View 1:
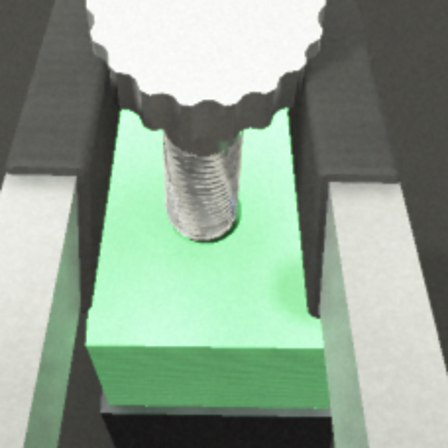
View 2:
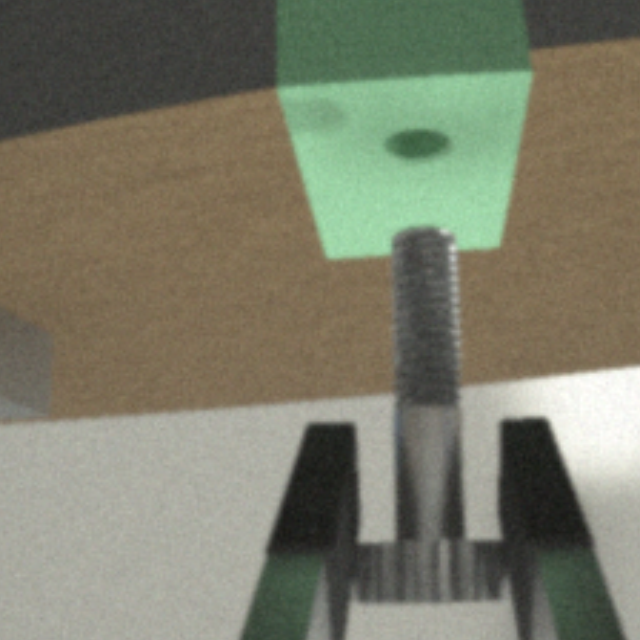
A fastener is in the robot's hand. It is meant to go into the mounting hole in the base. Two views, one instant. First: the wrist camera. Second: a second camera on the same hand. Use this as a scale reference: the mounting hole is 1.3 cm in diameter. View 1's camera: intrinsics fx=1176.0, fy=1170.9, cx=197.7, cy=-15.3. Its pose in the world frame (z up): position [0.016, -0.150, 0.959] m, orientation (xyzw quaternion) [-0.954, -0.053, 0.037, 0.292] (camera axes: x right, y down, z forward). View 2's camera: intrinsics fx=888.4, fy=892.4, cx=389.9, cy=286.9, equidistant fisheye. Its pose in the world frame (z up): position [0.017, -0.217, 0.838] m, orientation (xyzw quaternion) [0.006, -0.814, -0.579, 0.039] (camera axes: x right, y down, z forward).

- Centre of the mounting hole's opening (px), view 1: x=207, y=208
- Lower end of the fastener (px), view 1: x=201, y=207
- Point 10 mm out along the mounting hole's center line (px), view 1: x=205, y=186
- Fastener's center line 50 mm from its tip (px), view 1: x=204, y=52
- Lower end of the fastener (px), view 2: x=423, y=237
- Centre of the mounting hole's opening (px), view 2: x=416, y=147
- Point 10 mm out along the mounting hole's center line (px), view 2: x=419, y=194
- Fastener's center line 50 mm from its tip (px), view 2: x=430, y=527
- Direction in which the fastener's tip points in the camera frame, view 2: [-0.01, -0.95, 0.33]
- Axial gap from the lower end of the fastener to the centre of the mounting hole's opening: 2.30 cm
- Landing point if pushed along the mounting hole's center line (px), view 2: x=414, y=123
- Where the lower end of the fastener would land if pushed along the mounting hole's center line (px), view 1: x=206, y=258
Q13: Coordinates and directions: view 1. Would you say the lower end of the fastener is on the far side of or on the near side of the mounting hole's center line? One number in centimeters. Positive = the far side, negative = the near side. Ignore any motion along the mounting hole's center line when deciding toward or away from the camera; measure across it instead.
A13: -0.97
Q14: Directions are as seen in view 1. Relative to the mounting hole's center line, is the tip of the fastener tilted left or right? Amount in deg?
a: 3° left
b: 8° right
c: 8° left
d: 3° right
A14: a
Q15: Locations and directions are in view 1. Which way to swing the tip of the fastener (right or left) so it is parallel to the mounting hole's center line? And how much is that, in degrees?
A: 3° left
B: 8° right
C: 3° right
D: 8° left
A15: C
